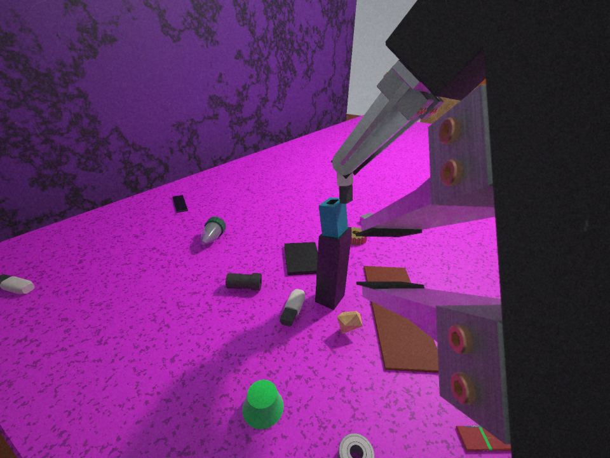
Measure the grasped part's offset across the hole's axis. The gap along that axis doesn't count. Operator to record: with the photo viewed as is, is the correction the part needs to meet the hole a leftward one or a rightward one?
Leftward

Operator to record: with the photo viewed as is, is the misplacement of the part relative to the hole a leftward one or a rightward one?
Rightward
